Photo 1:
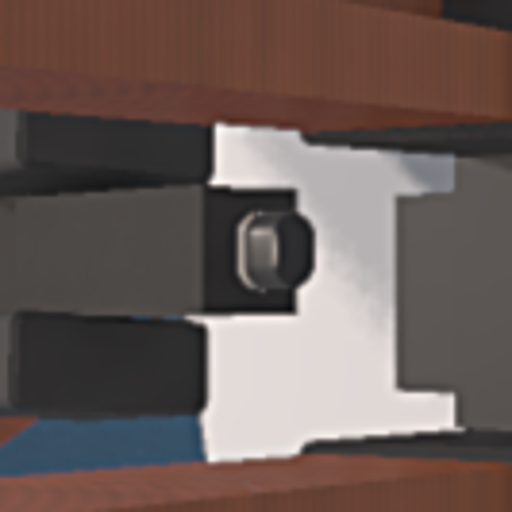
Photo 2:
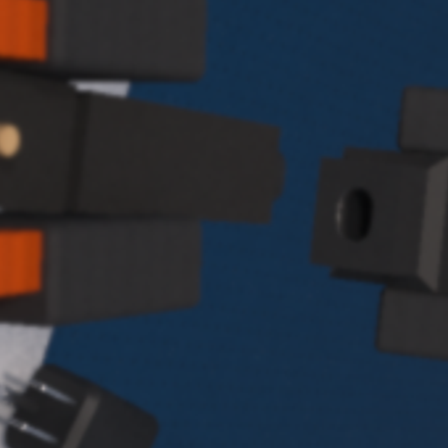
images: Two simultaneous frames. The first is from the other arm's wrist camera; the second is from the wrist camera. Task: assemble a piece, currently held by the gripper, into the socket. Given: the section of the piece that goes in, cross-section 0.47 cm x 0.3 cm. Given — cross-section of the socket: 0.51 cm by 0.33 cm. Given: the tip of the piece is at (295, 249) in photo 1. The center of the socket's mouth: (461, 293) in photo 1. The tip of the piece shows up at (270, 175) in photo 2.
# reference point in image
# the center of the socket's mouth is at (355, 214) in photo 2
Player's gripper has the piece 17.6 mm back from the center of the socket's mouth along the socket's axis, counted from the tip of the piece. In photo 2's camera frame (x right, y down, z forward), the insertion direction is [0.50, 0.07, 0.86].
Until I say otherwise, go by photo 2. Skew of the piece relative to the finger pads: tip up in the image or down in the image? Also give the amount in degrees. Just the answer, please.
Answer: down, 4°

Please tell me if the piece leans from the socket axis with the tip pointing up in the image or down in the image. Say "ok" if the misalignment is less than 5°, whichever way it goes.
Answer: ok

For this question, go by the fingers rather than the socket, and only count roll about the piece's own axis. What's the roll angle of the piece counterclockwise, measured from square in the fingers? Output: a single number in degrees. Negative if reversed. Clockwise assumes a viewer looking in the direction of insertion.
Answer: -4

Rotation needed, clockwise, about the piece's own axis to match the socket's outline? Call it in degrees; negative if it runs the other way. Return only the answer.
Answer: 0

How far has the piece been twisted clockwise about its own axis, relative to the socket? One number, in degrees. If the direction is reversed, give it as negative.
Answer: 0
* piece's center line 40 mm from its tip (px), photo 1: (17, 259)
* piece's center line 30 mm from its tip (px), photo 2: (65, 149)
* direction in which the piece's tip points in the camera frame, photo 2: [0.50, 0.07, 0.86]
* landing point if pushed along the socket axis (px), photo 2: (358, 187)
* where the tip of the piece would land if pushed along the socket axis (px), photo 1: (460, 244)
